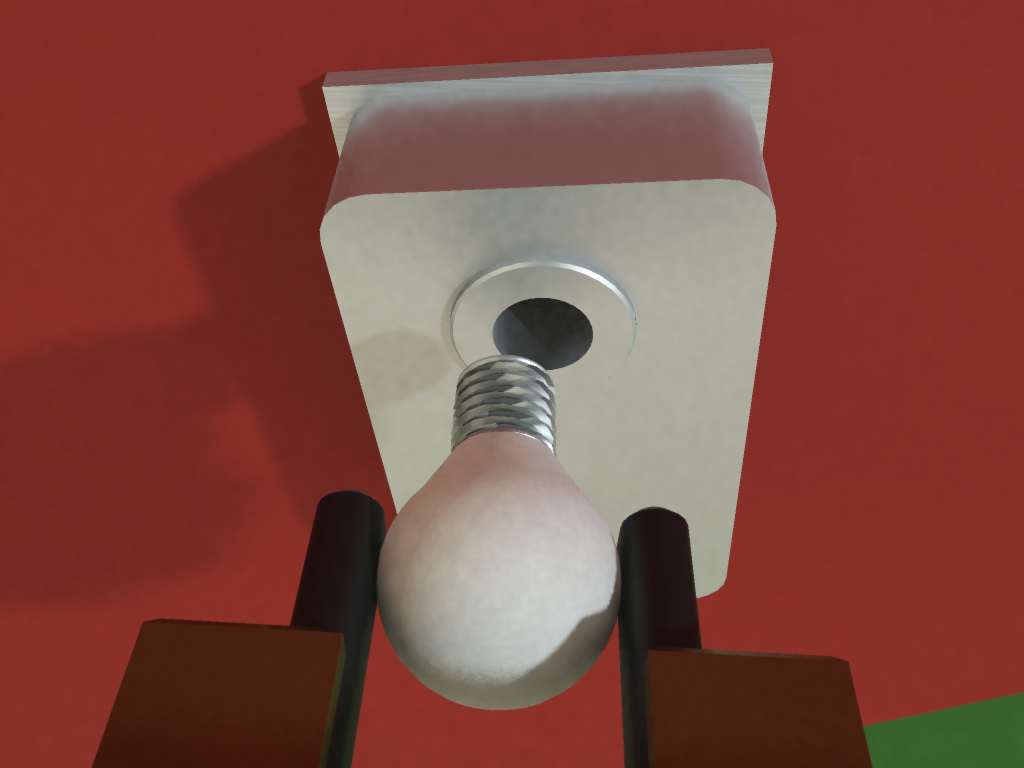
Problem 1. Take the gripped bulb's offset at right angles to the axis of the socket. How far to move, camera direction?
1 mm away from the camera.

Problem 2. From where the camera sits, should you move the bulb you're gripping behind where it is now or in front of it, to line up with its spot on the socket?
Behind

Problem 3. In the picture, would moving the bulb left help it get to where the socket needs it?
No
